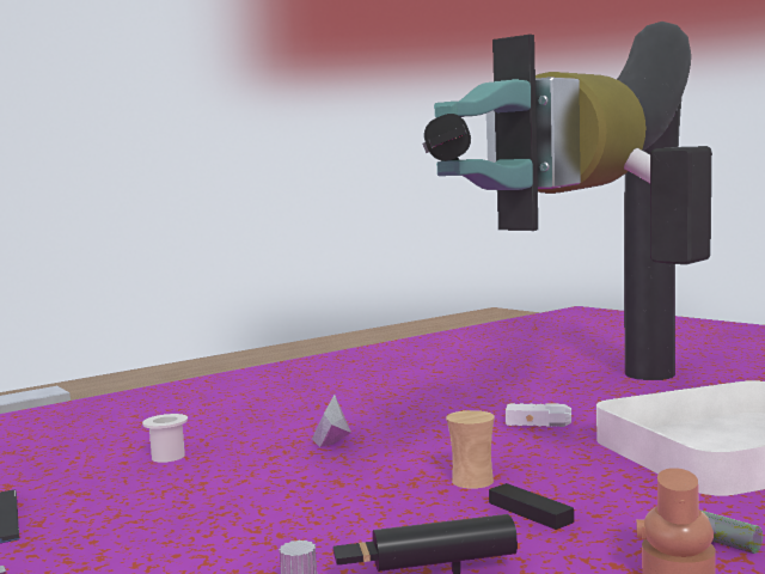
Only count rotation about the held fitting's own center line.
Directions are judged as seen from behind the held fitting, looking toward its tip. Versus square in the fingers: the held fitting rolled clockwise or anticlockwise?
clockwise

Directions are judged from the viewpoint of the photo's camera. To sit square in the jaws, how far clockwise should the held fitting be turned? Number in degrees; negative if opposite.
19

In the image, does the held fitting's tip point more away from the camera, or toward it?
toward
